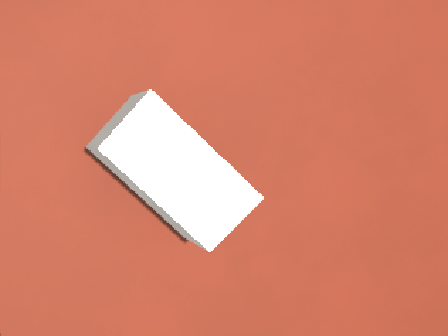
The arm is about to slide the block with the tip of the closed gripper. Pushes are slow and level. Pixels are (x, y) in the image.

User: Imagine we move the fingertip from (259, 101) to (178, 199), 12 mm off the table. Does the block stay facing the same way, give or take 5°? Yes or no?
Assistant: No
